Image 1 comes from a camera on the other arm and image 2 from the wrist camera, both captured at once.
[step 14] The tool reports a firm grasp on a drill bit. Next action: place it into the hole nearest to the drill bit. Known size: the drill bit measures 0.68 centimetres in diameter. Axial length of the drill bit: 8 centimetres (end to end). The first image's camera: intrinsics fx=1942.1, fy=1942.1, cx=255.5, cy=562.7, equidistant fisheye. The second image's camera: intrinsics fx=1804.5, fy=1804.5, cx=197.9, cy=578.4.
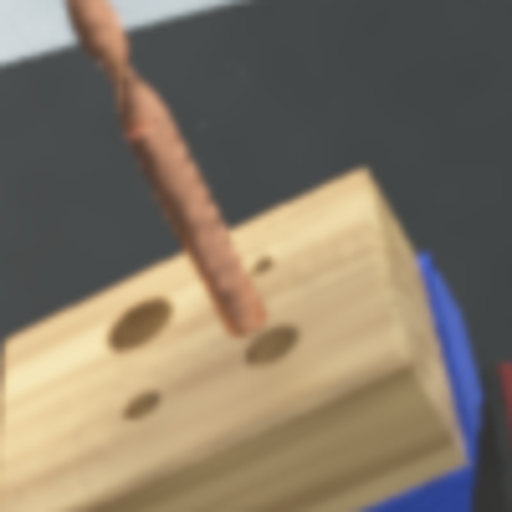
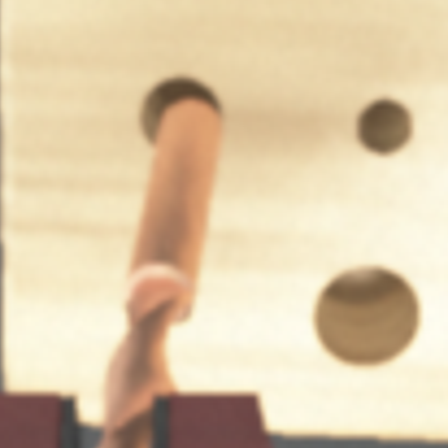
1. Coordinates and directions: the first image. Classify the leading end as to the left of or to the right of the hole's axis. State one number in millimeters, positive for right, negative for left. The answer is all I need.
-1.4
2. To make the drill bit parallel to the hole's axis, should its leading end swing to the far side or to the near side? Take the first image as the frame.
far side
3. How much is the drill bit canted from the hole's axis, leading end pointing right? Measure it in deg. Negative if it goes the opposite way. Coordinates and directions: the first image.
-5
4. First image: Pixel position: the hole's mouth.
(271, 345)
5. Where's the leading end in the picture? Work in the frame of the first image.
(249, 327)
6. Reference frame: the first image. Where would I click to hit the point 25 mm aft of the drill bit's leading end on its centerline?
(178, 186)
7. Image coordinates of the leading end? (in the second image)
(192, 127)
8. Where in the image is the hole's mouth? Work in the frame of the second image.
(181, 118)
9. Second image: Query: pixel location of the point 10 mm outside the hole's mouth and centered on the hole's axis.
(178, 145)
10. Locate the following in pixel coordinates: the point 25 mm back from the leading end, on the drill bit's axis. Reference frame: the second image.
(170, 242)
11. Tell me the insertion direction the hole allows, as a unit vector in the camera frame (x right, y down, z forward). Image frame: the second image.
[0.02, -0.51, 0.86]
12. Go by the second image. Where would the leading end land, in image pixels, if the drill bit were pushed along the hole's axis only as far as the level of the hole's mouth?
(193, 114)
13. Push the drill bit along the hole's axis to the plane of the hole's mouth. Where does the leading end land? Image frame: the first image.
(264, 350)
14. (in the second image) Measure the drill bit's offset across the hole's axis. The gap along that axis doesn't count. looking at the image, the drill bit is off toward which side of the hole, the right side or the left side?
the right side
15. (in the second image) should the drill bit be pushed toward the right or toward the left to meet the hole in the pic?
toward the left
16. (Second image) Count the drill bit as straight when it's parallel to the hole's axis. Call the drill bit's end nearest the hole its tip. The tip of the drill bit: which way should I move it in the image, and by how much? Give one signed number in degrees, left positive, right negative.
3°
